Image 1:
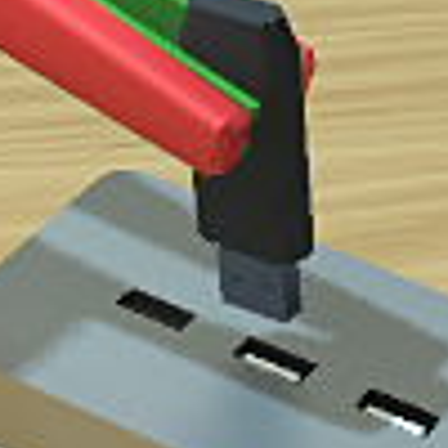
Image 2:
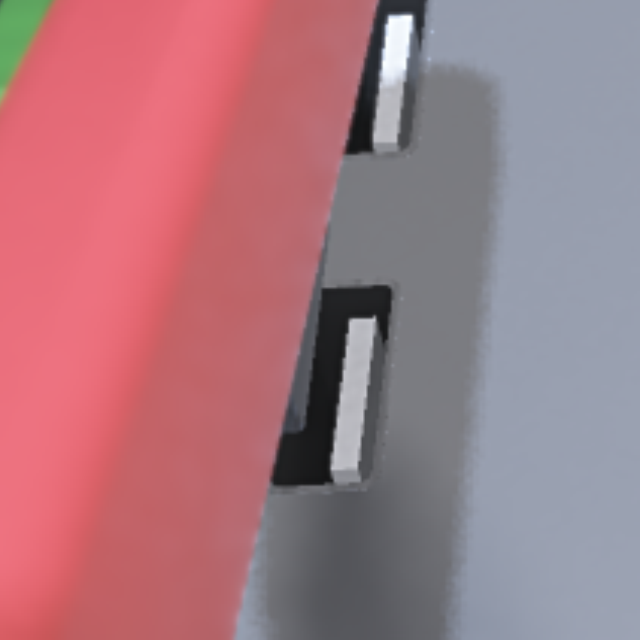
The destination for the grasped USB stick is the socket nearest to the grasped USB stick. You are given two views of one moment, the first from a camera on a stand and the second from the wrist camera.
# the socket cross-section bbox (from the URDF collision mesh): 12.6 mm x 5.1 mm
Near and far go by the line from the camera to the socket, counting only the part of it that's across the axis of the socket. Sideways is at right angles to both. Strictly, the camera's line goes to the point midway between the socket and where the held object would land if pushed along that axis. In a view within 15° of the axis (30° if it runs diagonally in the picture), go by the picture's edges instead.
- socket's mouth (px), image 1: x=274, y=359
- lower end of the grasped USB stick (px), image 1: x=261, y=306
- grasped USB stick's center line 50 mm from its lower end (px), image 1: x=237, y=22
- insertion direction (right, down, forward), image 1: [-0.04, 0.80, 0.60]
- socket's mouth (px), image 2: x=333, y=383
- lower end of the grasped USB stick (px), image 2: x=272, y=329
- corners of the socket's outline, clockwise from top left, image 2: x=297, y=290, x=394, y=284, x=371, y=482, x=268, y=488
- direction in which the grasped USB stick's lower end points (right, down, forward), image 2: [0.04, 0.64, 0.77]
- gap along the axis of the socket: 0.0085 m
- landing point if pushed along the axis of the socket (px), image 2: x=305, y=434
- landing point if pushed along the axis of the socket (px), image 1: x=261, y=348

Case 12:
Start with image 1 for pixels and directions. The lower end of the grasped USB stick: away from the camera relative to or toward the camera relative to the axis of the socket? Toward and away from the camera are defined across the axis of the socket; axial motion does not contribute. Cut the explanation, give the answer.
away

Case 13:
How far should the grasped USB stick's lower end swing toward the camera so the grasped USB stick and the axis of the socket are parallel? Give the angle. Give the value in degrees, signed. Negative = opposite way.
-3

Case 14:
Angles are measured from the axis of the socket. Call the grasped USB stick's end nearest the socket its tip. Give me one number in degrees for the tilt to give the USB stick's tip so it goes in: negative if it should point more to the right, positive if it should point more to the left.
+5°

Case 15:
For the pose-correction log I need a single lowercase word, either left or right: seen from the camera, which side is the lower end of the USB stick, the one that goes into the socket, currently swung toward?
right

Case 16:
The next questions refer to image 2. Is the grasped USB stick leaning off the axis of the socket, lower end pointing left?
no

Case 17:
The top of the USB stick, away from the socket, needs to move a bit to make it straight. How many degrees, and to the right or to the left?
2° to the right
